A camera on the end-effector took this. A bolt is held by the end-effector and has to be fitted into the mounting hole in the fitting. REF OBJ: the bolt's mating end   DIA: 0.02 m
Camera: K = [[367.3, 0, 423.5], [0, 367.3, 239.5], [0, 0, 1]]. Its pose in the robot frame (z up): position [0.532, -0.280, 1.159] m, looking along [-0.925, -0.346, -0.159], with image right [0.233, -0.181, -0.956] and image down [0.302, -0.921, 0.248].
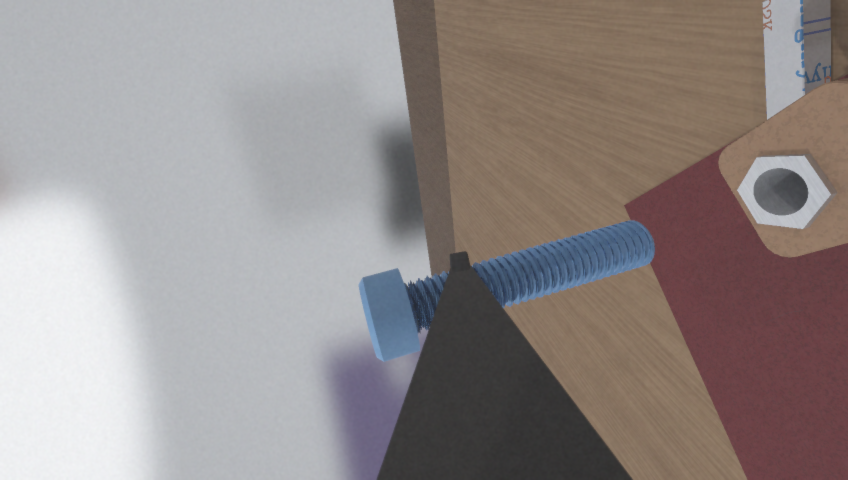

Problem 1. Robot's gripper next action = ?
Move the bolt 4.0 mm toward the top of the picture and 3.0 mm nearer to the camera. Then guide it straight in.
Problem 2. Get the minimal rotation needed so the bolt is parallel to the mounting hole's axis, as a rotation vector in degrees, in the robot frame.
[0, 0, 0]
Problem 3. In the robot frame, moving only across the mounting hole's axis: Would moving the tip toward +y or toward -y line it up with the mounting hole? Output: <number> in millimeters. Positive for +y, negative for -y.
5.0
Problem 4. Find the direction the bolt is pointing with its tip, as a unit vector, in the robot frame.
[0.00, 0.00, -1.00]
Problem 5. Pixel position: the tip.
[636, 242]
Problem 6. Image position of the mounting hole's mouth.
[779, 192]
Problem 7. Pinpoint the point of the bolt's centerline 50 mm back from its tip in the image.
[526, 274]
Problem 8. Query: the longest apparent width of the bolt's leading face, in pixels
45 px
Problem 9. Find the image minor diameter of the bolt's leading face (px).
31 px
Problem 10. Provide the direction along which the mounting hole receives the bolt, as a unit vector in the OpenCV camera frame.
[0.96, -0.25, 0.16]
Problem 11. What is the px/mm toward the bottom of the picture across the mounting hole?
2.3
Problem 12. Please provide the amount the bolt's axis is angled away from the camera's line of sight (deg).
52.0°
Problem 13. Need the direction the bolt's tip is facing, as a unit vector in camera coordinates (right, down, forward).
[0.96, -0.25, 0.16]
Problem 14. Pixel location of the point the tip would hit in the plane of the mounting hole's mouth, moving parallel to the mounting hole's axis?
[775, 202]
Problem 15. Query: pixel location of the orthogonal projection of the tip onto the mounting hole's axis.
[638, 231]
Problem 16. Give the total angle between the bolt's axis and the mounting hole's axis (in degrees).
0.0°
